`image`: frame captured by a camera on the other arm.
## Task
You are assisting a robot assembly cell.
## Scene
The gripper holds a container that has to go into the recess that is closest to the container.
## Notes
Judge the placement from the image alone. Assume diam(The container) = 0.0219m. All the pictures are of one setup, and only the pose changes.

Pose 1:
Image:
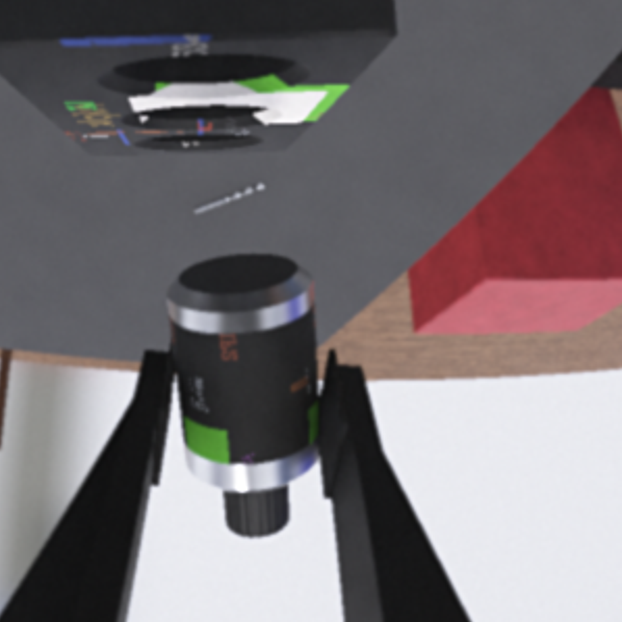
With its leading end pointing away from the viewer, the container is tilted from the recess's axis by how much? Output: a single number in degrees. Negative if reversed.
-17
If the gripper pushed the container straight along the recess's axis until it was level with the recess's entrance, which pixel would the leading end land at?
(232, 84)
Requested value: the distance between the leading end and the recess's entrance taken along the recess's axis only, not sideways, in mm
28.4

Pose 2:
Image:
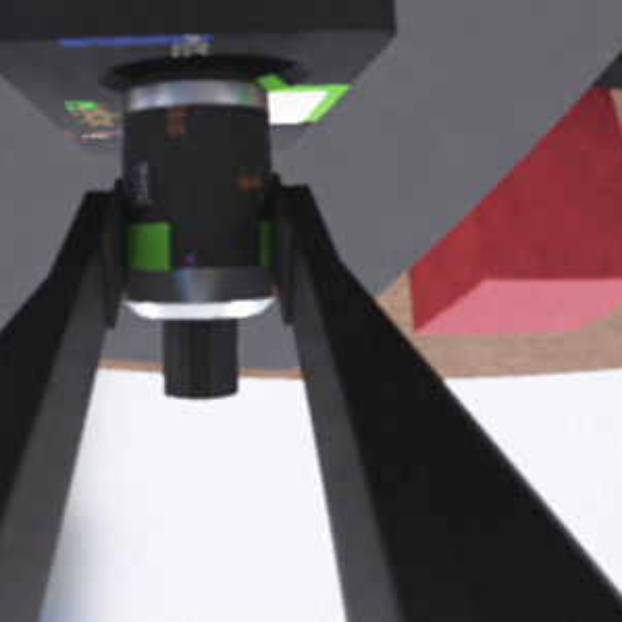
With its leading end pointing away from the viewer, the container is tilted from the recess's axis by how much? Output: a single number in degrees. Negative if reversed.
0
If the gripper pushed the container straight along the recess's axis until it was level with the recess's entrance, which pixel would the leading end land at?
(194, 81)
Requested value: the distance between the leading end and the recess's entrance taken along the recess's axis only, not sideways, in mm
0.1

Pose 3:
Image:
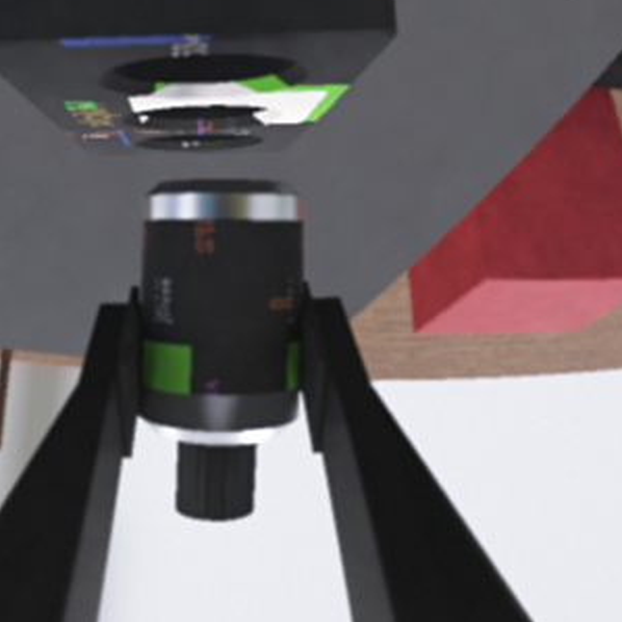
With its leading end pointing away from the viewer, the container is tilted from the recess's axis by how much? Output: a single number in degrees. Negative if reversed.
0
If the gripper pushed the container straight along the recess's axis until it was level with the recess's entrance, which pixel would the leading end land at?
(219, 70)
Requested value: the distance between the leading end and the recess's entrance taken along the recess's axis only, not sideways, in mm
15.9
